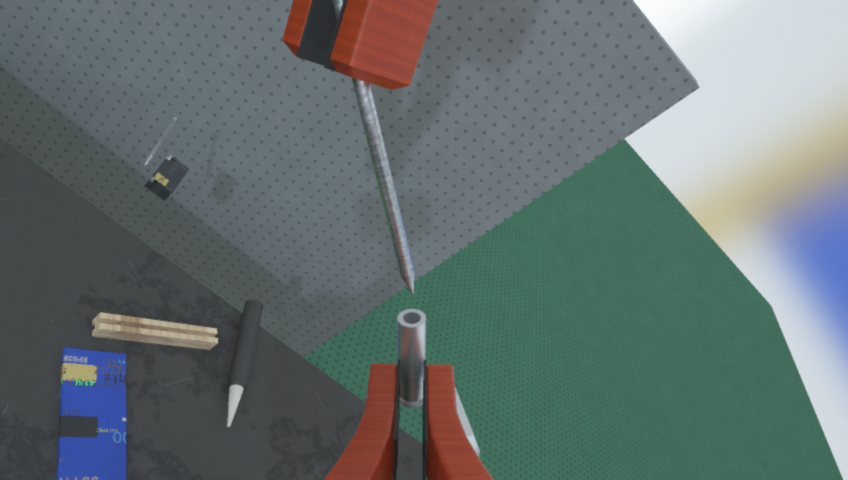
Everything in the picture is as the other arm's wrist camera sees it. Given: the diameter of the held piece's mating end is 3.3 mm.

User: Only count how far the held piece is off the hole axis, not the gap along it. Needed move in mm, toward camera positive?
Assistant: -2 mm

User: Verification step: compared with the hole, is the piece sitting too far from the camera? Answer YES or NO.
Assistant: NO

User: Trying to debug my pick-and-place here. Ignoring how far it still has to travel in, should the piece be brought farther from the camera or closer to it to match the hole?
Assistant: Farther

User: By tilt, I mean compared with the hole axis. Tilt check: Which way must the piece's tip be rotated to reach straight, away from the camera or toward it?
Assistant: The tip must be rotated 14° away from the camera.

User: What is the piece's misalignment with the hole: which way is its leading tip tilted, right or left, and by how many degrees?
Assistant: Right, 12 degrees
